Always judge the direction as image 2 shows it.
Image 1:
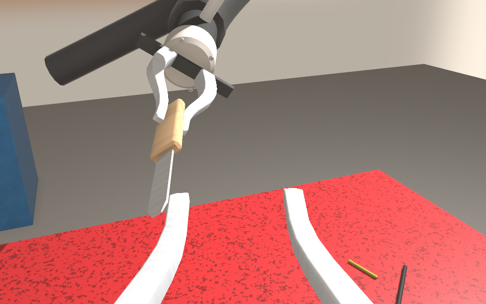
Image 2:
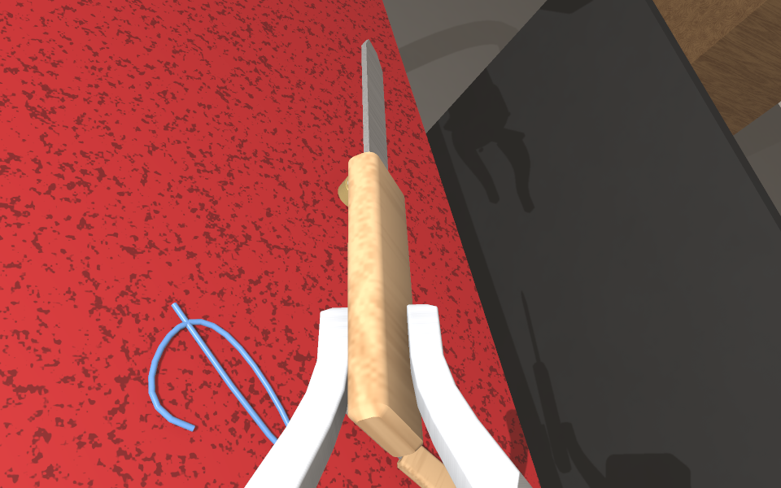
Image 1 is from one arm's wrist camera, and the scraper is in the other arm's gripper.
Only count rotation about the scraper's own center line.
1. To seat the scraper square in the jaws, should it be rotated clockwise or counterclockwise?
clockwise
